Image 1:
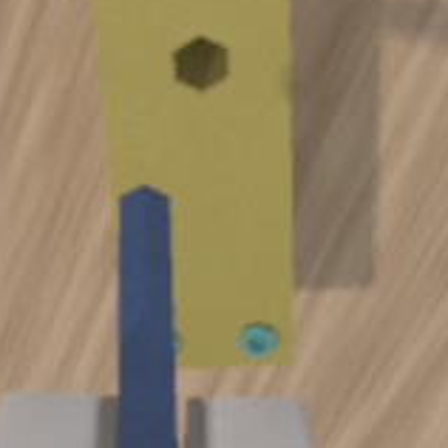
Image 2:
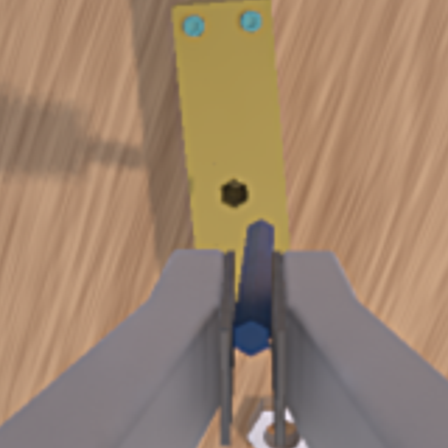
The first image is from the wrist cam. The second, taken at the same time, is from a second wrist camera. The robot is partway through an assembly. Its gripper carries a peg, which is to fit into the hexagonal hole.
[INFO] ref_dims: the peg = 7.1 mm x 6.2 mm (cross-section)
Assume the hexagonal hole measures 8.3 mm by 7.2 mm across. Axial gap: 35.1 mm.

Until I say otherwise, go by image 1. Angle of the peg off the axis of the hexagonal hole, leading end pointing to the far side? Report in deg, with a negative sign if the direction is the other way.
-4

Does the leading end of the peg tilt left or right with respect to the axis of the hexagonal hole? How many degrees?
left, 2°

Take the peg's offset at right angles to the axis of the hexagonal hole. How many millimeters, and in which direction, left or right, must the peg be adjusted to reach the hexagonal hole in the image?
7.1 mm, right

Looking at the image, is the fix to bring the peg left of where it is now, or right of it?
The fix is to bring it right.
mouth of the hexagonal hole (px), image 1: [201, 65]
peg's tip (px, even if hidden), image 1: [144, 206]
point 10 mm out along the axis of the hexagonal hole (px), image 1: [202, 101]
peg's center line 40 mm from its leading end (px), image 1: [146, 433]
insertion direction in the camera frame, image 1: [0.04, -0.67, 0.74]
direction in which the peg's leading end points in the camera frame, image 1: [0.01, -0.71, 0.70]
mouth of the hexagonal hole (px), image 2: [234, 194]
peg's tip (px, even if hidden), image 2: [260, 232]
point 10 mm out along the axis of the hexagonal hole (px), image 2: [233, 204]
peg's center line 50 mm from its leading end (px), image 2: [254, 303]
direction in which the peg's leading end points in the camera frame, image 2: [0.02, -0.11, 0.99]
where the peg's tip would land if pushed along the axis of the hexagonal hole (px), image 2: [260, 192]
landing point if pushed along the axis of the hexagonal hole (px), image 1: [149, 68]

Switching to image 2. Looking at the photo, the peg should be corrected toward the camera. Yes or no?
No

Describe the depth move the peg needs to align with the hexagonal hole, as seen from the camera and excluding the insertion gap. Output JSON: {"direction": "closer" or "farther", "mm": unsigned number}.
{"direction": "farther", "mm": 0.7}

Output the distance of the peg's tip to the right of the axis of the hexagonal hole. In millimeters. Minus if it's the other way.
7.0

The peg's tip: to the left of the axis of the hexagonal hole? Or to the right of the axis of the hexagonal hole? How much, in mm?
right, 7.0 mm
